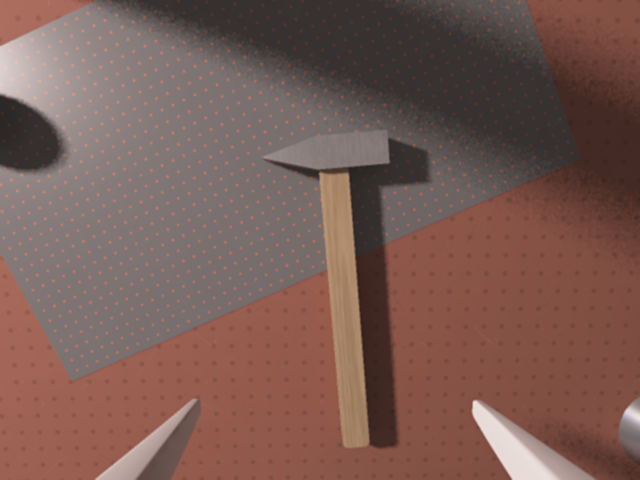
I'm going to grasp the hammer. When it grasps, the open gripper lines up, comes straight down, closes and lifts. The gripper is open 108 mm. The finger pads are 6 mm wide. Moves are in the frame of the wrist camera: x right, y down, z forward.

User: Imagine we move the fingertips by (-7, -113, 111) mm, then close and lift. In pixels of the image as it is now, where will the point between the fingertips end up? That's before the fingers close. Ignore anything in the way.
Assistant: (320, 172)

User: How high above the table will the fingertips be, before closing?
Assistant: 13 mm

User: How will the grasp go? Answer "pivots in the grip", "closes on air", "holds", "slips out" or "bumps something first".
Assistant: holds
